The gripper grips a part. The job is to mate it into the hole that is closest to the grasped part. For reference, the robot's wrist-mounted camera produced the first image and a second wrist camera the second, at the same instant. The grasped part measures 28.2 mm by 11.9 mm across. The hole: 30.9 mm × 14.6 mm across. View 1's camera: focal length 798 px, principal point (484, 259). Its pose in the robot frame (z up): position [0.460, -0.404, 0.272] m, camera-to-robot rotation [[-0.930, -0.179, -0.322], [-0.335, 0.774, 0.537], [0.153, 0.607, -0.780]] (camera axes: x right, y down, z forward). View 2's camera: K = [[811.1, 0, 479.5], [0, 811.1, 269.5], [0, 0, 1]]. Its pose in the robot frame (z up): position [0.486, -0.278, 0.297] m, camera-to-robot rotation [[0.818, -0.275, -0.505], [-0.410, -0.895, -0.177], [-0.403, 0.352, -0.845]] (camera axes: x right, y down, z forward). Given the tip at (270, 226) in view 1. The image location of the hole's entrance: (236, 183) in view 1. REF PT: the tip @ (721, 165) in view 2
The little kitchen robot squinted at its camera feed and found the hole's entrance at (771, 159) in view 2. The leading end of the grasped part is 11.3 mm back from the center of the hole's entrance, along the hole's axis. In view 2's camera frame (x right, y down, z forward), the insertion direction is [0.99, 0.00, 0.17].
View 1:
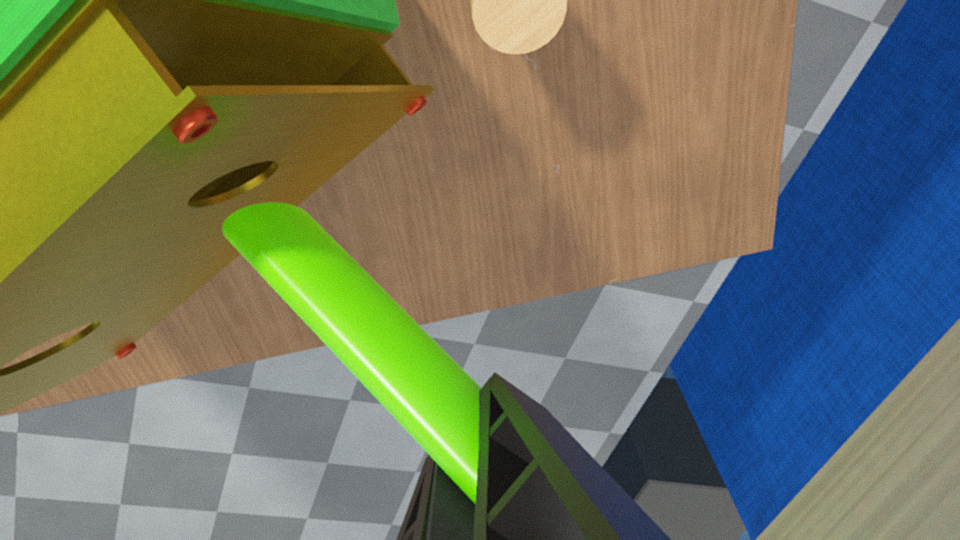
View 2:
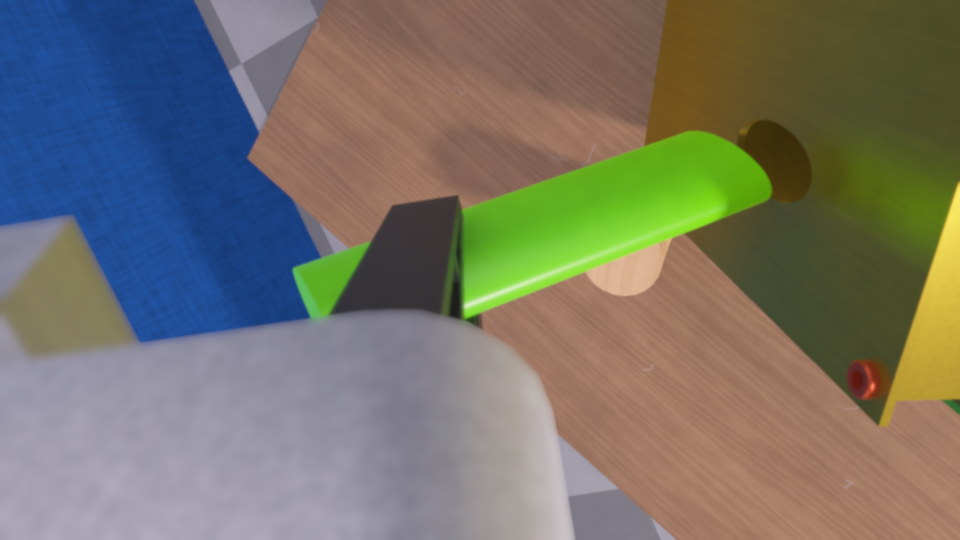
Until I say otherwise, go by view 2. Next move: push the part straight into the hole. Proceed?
No. Swing the part's tail end 18° up in the image and 11° farther from the camera, pivoting on its tip. Twist it 4° counterclockwise, as seen from its tail end. Shift the part 1 mm up in the image and 1 mm farther from the camera. Then push it straight in.

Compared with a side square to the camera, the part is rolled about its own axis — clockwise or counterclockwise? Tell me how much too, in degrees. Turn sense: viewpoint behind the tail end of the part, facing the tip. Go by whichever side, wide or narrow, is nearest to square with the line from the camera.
33° clockwise
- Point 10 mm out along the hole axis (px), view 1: (266, 222)
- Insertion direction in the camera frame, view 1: [-0.61, -0.79, -0.04]
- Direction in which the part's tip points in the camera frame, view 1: [-0.70, -0.66, 0.28]
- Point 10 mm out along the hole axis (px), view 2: (725, 158)
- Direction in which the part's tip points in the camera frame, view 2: [0.90, -0.33, 0.29]
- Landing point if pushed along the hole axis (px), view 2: (774, 167)
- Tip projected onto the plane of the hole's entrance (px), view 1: (235, 181)

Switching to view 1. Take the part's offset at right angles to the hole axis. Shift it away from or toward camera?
Away

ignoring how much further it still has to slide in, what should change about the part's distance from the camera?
make it farther
